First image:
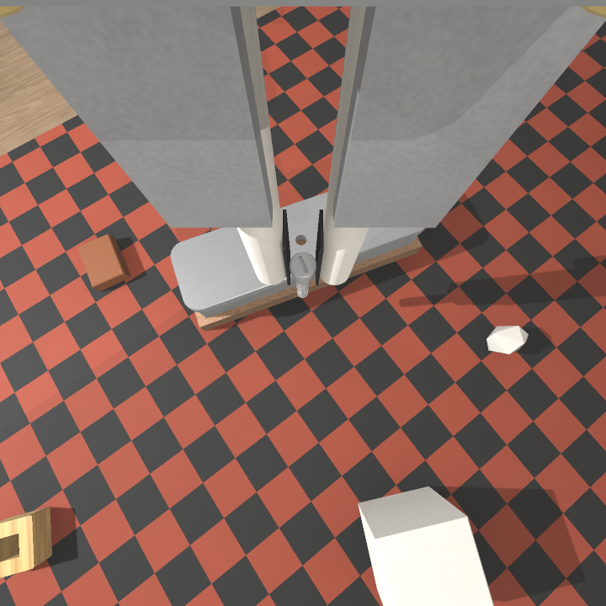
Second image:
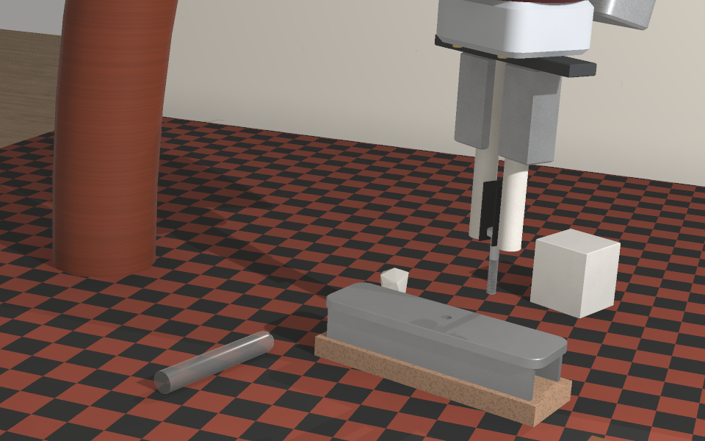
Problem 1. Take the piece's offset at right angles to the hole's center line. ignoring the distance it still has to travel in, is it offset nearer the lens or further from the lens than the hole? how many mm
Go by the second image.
further from the lens, 20 mm
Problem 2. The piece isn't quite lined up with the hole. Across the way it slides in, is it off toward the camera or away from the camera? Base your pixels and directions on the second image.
away
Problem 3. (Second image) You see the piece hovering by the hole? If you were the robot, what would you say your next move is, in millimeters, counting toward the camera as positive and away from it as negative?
+20 mm
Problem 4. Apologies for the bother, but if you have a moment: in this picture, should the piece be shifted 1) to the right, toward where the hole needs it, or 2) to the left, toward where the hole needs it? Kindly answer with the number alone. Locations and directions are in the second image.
2
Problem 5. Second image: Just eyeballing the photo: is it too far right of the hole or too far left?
It's too far right.
